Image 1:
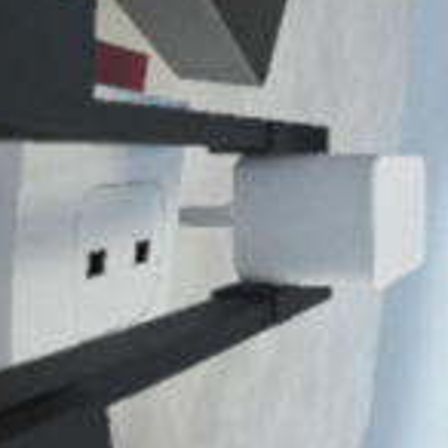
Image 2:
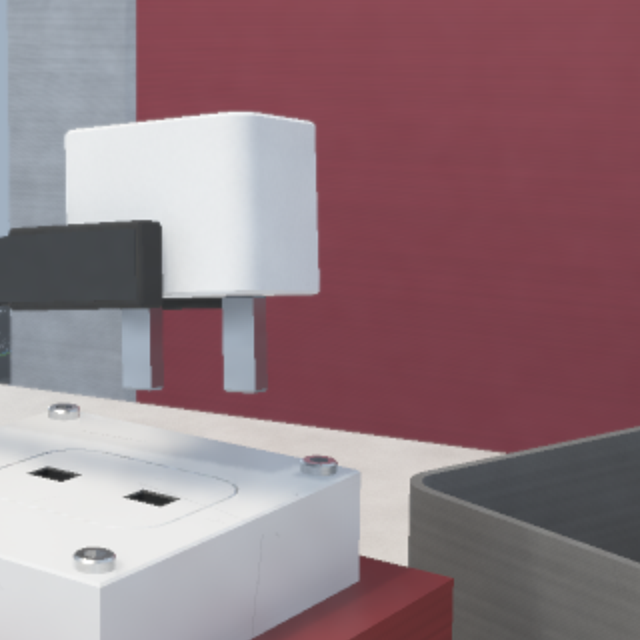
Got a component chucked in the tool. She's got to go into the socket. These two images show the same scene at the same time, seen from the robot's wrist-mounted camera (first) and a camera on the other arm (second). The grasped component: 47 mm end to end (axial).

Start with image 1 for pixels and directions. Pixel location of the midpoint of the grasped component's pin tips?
(209, 212)

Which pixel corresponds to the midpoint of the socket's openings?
(120, 257)

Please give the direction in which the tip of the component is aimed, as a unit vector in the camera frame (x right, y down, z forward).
[-0.97, 0.01, 0.25]

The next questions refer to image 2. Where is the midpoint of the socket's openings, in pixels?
(101, 485)

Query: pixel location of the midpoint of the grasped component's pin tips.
(193, 390)

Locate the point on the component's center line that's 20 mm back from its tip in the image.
(191, 278)

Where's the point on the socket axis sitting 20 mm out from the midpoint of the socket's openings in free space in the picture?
(101, 375)

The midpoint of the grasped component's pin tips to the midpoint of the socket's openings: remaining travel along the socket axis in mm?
17 mm

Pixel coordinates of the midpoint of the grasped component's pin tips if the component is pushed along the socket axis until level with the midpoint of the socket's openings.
(193, 481)

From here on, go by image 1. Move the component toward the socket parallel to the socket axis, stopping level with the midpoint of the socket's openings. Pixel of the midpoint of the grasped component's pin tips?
(147, 201)

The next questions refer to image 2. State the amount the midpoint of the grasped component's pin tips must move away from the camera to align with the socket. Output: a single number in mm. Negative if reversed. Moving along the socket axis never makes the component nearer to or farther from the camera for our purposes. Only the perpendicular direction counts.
-3

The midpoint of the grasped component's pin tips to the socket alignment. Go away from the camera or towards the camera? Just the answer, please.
Towards

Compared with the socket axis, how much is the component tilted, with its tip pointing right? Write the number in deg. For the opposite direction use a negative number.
1.1

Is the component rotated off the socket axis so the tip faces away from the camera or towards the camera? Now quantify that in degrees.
11.6 deg towards
